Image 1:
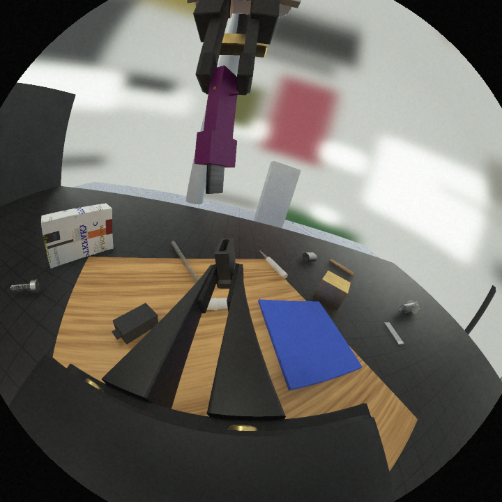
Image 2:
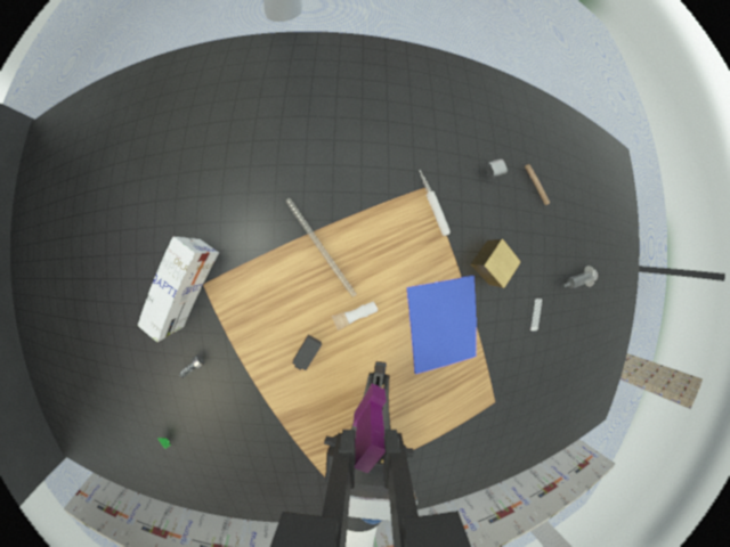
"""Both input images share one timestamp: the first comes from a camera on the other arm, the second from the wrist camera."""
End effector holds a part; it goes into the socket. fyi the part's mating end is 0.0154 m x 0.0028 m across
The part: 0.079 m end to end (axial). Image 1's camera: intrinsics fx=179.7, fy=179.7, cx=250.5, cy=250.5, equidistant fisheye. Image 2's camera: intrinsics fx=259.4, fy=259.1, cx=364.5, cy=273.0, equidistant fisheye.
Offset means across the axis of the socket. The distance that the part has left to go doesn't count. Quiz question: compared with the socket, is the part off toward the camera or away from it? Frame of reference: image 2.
Toward it

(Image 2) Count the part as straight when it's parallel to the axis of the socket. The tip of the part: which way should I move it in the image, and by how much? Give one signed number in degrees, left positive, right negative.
-6°

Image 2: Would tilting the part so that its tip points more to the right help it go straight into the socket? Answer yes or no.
yes

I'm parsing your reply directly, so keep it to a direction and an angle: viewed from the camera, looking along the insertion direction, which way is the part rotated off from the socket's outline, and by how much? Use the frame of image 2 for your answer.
clockwise 22°

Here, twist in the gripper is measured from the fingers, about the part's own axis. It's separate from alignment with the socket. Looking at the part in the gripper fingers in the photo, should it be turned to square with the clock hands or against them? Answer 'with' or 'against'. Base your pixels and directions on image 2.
against

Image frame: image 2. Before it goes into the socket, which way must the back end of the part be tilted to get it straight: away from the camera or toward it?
The back end must be tilted 6° away from the camera.

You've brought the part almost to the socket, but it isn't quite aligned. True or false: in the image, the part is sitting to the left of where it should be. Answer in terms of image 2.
True

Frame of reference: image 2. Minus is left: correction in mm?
5.3 mm
